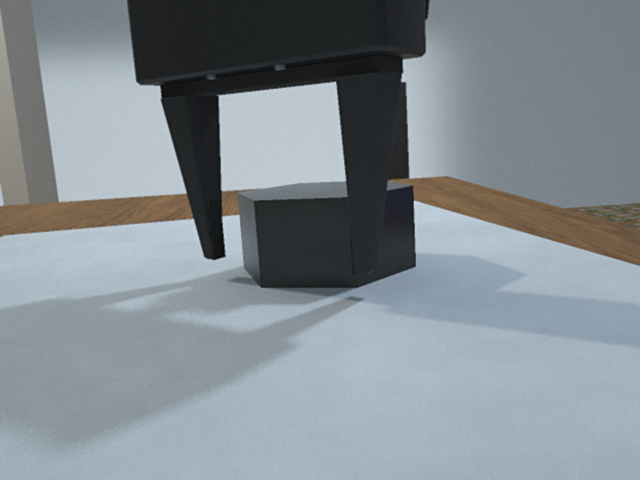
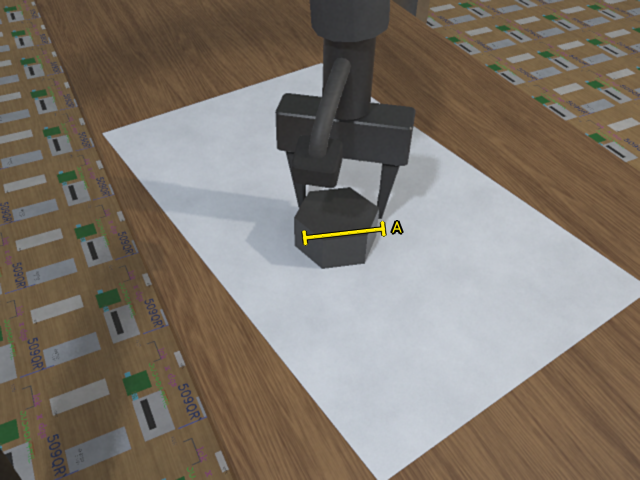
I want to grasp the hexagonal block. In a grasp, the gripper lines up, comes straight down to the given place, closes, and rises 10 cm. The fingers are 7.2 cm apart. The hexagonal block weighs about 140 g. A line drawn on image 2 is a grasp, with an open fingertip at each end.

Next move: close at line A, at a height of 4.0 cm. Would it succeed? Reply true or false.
false

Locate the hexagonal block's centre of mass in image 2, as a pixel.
[336, 226]
